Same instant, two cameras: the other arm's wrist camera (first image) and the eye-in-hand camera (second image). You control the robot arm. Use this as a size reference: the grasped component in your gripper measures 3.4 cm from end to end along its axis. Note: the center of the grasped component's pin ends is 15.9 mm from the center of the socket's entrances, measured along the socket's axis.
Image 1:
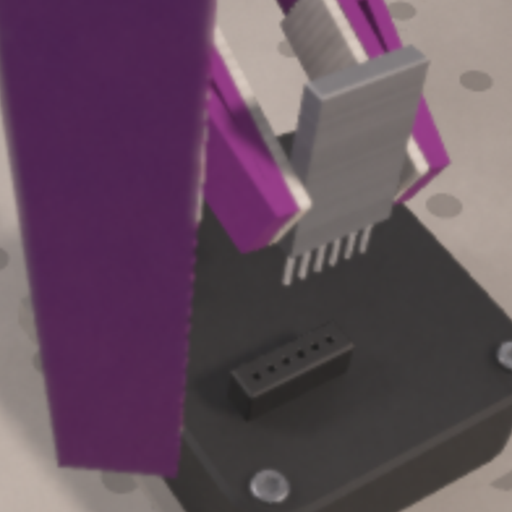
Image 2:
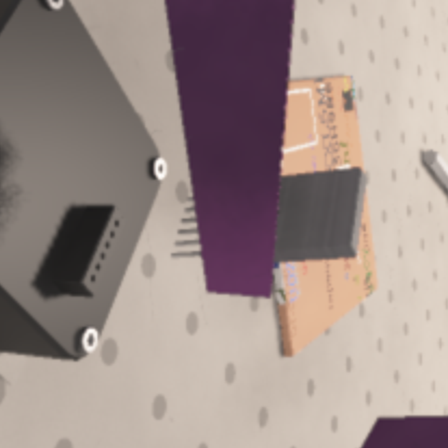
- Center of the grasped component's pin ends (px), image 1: (324,265)
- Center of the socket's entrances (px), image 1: (293,356)
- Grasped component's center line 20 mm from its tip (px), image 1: (349,156)
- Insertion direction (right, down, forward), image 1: [-0.01, 0.63, 0.78]
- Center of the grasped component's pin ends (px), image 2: (180,226)
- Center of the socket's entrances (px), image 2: (105,250)
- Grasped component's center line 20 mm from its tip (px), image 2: (281,217)
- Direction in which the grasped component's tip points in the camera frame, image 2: [-0.89, 0.10, 0.45]
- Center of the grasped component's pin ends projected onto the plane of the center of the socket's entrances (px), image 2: (107,224)
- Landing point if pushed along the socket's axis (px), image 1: (308,332)
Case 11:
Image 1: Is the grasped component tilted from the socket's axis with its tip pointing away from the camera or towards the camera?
Towards
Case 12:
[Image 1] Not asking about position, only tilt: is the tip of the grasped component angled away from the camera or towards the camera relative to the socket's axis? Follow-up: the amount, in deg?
6° towards
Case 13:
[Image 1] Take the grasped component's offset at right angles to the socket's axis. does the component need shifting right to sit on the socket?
no
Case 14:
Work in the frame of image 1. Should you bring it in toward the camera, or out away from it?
In toward the camera
